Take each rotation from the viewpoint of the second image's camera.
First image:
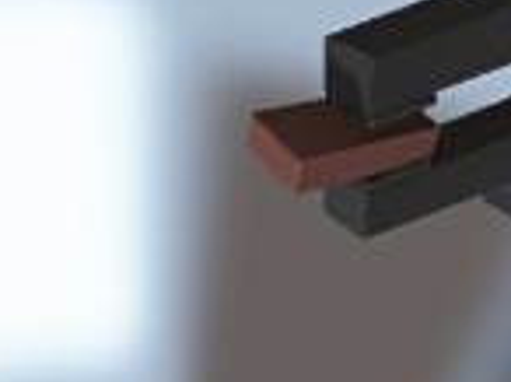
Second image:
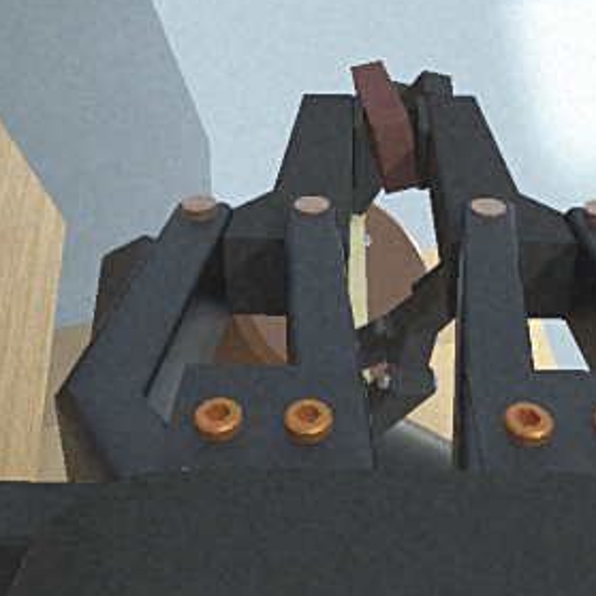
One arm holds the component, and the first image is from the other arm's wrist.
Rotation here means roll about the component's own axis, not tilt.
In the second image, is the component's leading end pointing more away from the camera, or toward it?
Away
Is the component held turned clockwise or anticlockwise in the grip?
Anticlockwise
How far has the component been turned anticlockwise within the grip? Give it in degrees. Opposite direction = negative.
+11.8
